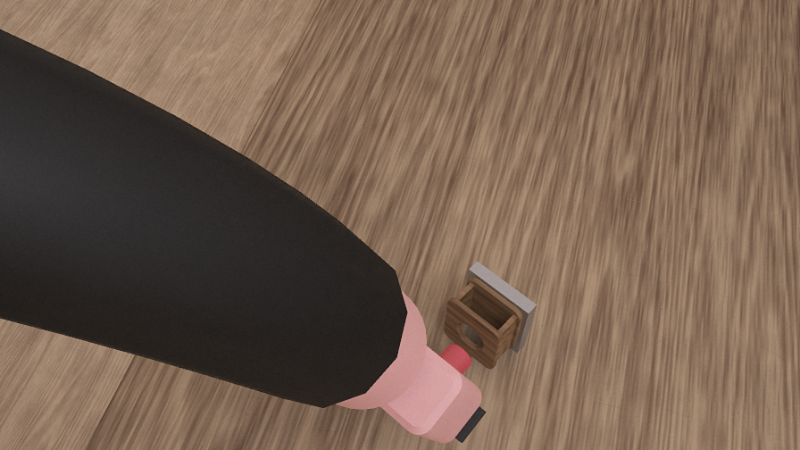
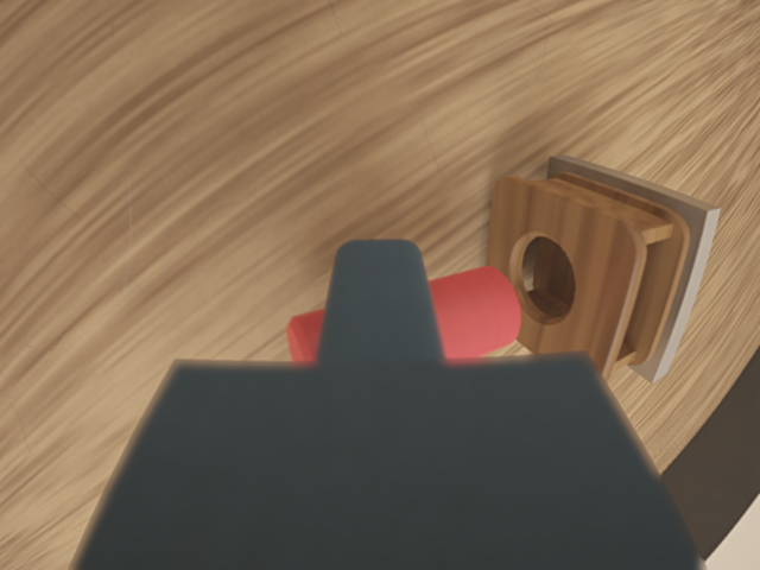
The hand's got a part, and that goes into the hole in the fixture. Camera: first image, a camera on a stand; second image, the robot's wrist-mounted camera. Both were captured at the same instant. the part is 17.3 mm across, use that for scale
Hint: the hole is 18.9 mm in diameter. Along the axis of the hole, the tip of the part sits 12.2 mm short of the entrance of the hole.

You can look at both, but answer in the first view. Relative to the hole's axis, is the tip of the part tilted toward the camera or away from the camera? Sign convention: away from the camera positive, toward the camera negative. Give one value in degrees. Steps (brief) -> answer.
If it were straight, the part would be seen about 66° from end-on
It's seen about 65° from end-on
Its back end leans 66 - 65 = 1° toward the camera, so its tip points away from the camera
=> +1

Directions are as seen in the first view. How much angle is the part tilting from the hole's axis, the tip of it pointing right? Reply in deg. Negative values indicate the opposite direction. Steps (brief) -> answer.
Tip at (461, 353)
10 mm back along its center line: (450, 365)
If it were straight, that would be at (449, 365)
The difference has a component of 0.2 px right
At about 1.76 px/mm, that's 0.2 / 1.76 = 0.1 mm
Its back end leans asin(0.1 / 10) = 1° that way, so its tip points left
=> -1

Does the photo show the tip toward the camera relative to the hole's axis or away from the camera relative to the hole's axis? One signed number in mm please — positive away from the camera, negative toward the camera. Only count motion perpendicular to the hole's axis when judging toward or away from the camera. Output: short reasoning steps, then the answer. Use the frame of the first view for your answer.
The first view: tip at (461, 353), hole at (469, 336)
The second view: tip at (496, 305), hole at (540, 279)
Let g be the gap along the axis, d the offset away from the first view's camera, and s the offset to the right in the first view
s ≈ 3.2 mm
In the first view it looks 10.6 mm out along the axis: 0.9 g + 0.43 d = 10.6
In the second view it looks 2.7 mm across the axis (down is positive): -0.78 d + 0.63 s = 2.7
Solving: g = 12.2 mm, d = -0.9 mm
=> -0.9
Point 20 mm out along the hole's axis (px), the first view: (448, 359)
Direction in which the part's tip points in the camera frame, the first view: [0.66, -0.58, 0.47]
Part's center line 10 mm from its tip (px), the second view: (457, 318)
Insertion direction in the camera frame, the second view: [0.91, -0.21, 0.36]
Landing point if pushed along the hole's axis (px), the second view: (538, 292)
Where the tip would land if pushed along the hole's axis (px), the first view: (474, 340)
